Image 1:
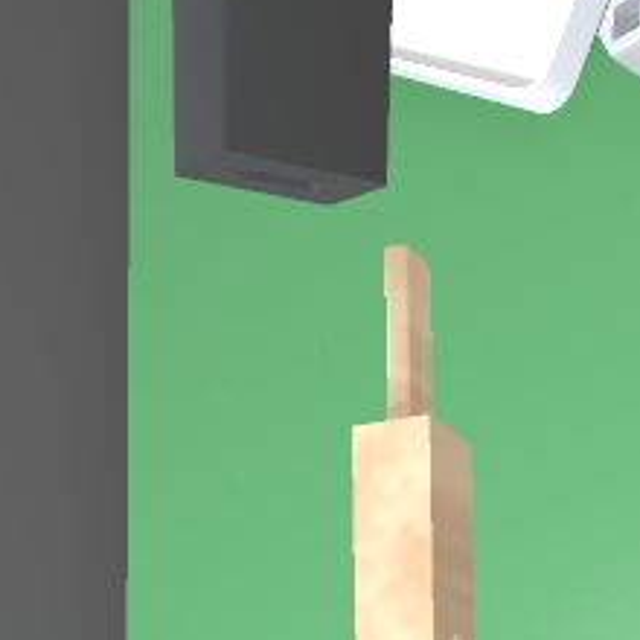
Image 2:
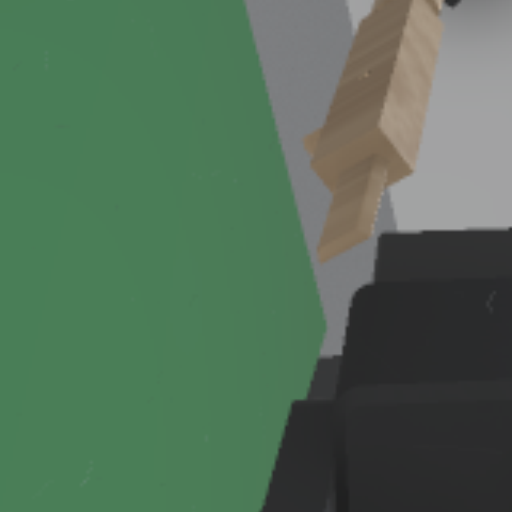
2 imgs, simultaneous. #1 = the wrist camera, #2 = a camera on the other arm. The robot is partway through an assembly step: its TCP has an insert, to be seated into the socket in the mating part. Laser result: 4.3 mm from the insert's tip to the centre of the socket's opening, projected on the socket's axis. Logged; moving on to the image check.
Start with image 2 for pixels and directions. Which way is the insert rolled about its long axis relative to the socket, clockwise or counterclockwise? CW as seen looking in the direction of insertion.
clockwise
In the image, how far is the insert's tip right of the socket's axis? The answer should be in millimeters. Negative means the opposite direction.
-11
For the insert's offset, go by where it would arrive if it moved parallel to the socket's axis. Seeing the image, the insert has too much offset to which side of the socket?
The left
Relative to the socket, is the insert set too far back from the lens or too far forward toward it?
Too far forward toward the lens, 1 mm.
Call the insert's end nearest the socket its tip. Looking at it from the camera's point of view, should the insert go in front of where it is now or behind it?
behind
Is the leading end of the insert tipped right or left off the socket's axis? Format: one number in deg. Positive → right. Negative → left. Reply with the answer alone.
-4
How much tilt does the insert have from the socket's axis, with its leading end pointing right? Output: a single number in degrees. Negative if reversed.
-4
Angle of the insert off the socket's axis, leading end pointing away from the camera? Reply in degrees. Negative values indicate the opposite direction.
+15
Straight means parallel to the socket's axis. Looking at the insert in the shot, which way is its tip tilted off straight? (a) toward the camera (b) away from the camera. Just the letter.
b
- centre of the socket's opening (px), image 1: (281, 180)
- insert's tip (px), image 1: (410, 259)
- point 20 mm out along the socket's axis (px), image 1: (278, 458)
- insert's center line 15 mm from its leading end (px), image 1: (413, 447)
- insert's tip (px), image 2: (340, 245)
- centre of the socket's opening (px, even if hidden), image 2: (453, 277)
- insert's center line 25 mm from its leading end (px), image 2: (375, 119)
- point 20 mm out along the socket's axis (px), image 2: (450, 209)
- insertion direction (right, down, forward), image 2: [0.04, 0.17, -0.98]
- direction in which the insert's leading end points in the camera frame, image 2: [-0.05, 0.41, -0.91]
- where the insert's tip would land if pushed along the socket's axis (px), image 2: (337, 261)
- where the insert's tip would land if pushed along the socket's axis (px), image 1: (412, 199)
